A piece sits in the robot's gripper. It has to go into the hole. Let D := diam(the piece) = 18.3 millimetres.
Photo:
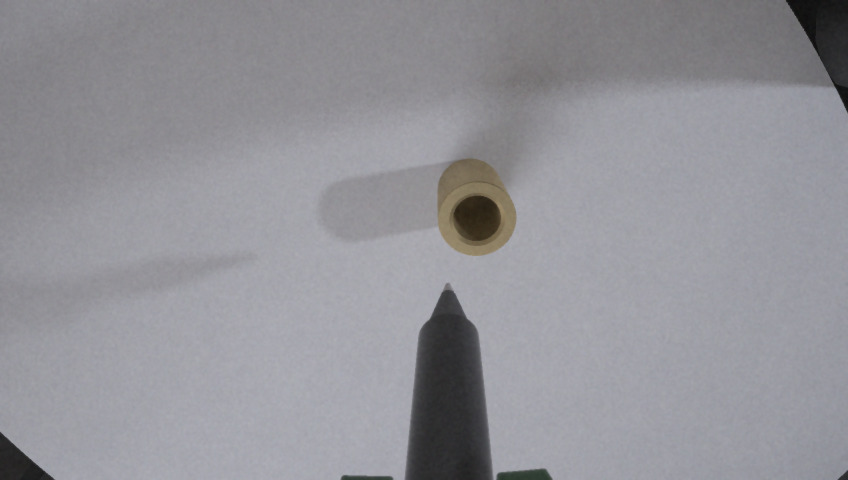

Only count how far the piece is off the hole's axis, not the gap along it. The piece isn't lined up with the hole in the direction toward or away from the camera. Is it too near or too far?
Too far
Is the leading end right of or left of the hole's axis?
left
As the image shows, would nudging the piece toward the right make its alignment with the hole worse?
No
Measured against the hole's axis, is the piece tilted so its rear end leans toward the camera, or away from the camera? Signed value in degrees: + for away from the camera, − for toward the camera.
0
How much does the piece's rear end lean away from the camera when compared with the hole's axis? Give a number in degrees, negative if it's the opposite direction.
0
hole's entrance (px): (477, 219)
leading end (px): (448, 284)
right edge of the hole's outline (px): (501, 216)
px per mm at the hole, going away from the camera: 2.3
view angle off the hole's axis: 20 degrees
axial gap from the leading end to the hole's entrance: 26.9 mm
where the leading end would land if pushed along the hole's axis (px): (446, 255)
